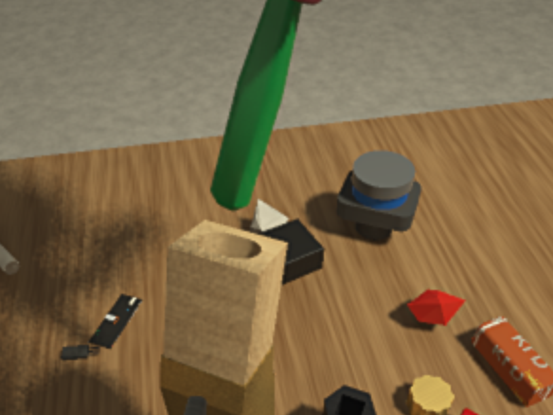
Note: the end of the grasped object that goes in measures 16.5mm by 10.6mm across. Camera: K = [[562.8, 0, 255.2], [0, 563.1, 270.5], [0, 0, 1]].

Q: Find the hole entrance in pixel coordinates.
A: (229,245)
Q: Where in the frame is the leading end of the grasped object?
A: (227,204)
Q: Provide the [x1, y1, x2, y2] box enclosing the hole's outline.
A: [197, 232, 261, 258]
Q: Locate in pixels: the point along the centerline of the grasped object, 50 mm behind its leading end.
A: (261,83)
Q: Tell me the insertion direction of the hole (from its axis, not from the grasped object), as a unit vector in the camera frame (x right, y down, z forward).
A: [-0.11, 0.87, 0.48]
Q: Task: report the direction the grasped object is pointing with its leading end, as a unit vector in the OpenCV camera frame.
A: [-0.26, 0.73, 0.64]
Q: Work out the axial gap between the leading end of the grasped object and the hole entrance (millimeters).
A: 2.7 mm
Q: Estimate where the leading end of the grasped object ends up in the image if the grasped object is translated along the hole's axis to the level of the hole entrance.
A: (226,210)
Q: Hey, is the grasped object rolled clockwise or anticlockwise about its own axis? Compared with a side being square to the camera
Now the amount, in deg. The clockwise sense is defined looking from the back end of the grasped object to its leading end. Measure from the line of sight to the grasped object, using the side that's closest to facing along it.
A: Clockwise, 20 deg
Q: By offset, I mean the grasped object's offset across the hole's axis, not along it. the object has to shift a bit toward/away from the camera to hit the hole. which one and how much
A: toward, 30.2 mm
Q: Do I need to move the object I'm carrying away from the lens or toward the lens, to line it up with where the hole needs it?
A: I need to move it toward the lens.
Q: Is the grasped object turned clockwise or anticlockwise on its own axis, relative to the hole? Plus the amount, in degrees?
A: Clockwise, 2 deg
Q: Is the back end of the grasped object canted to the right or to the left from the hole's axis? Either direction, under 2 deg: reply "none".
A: Right
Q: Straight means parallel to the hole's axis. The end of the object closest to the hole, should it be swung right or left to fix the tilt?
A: It should be swung right.
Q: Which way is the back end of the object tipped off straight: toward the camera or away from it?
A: The back end is tipped toward the camera.
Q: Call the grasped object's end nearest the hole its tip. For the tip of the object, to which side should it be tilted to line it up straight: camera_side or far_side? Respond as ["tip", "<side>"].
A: ["tip", "camera_side"]
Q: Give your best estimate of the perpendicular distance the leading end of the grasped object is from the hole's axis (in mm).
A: 30.2 mm
